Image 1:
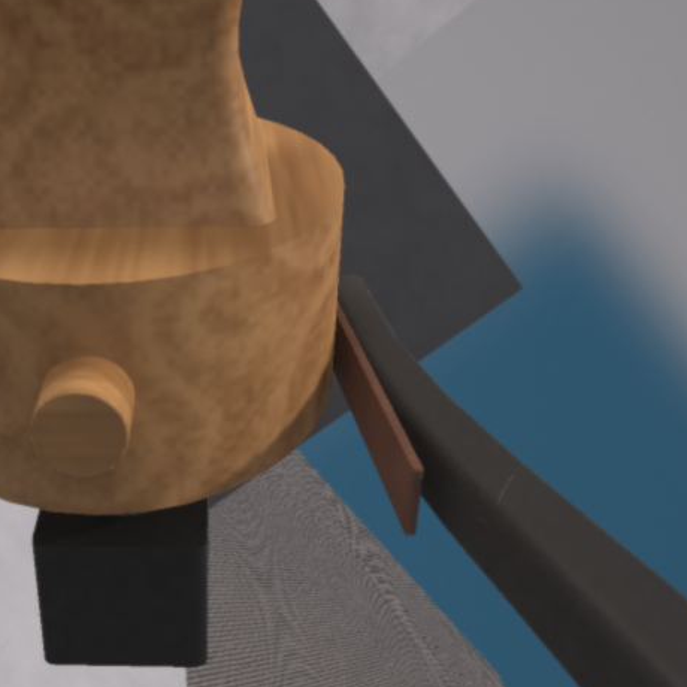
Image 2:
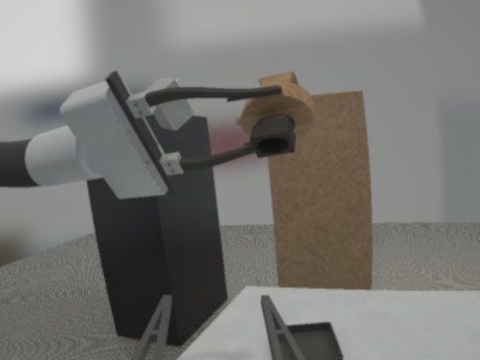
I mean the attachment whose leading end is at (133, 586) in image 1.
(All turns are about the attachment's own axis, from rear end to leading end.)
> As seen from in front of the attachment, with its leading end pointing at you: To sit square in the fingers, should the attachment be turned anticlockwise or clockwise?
Clockwise
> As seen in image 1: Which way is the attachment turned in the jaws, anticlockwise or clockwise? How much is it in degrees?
Clockwise, 5.9°
